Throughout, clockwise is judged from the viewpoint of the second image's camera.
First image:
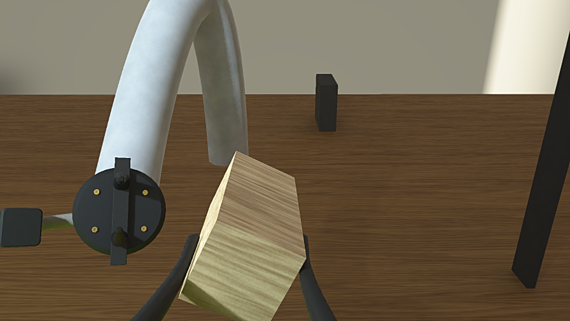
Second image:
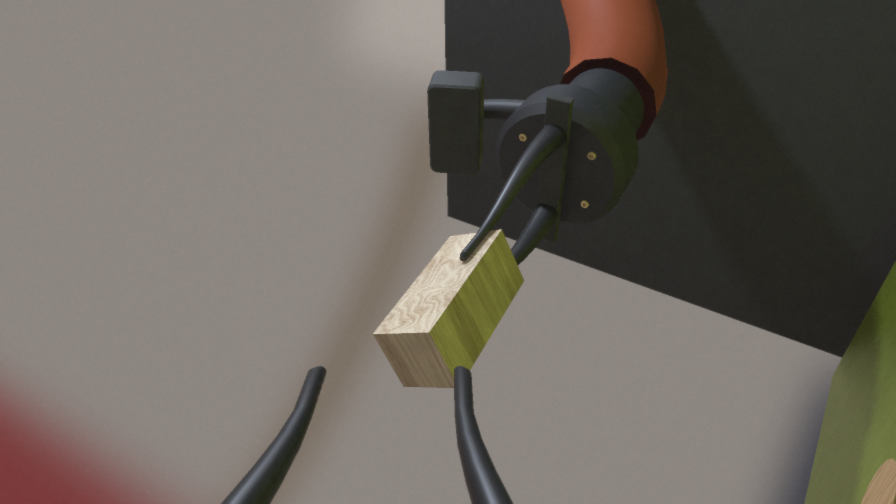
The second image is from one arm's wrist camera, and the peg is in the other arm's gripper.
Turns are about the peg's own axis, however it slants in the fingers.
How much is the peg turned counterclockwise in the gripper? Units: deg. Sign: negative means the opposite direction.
+26
